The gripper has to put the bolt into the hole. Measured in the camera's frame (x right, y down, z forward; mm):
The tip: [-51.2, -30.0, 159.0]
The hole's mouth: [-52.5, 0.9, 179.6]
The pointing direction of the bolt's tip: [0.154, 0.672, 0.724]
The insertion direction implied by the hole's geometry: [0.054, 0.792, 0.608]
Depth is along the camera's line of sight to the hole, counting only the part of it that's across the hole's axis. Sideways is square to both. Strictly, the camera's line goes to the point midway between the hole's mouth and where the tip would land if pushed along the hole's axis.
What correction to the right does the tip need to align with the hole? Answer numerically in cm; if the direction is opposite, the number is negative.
-0.39

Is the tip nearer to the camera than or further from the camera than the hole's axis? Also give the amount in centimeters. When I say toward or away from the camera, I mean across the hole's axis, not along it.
Further, 0.11 cm

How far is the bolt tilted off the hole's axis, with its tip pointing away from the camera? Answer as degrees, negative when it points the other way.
7

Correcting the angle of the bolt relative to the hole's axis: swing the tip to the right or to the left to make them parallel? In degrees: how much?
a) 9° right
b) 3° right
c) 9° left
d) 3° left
c
